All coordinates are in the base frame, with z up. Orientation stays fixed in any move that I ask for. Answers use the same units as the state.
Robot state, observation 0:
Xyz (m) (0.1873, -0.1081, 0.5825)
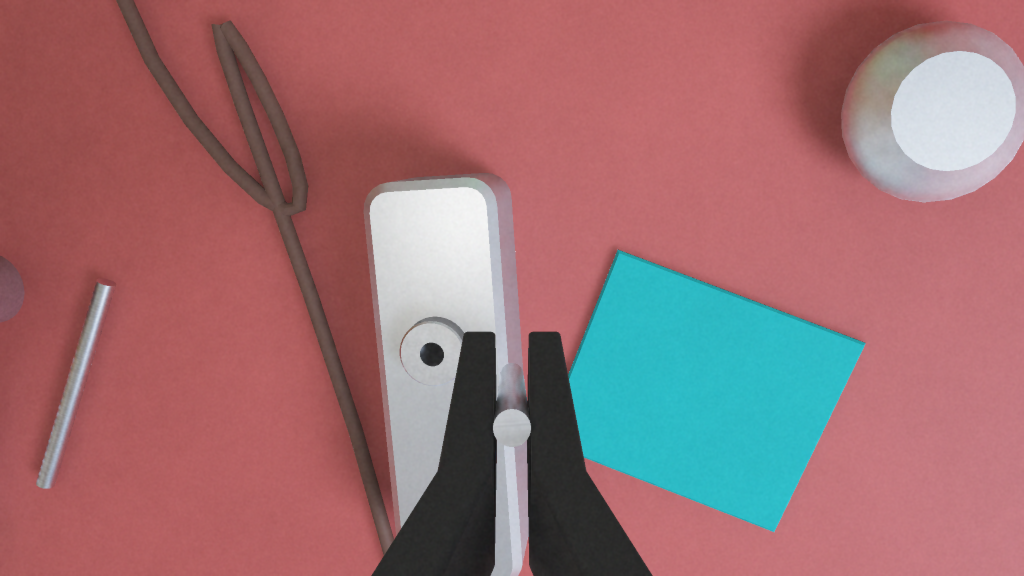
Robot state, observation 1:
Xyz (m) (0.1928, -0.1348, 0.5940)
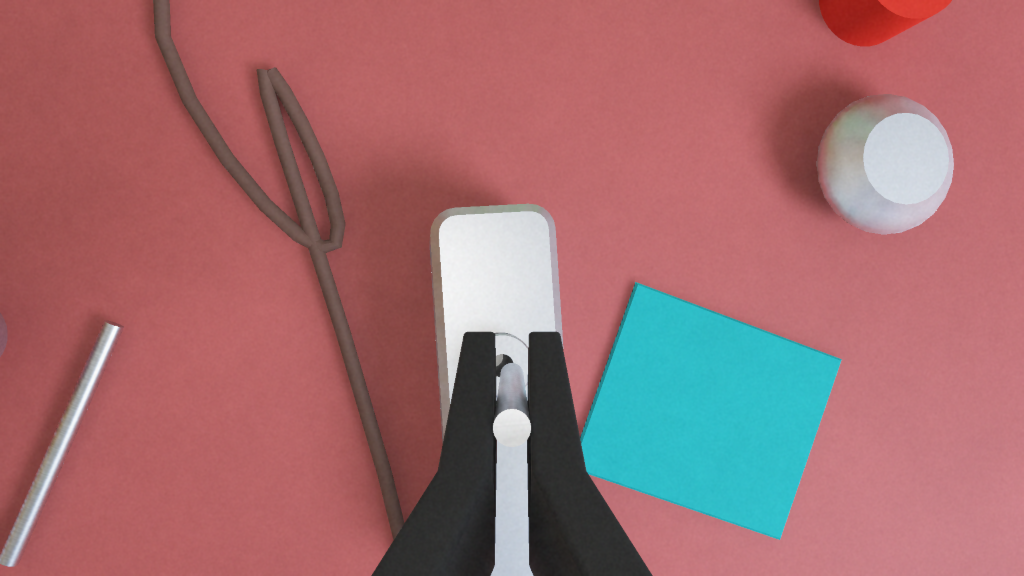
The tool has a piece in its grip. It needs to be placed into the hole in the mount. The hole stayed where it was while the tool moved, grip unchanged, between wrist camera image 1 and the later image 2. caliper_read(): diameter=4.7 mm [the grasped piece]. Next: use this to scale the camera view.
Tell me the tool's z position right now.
0.5940
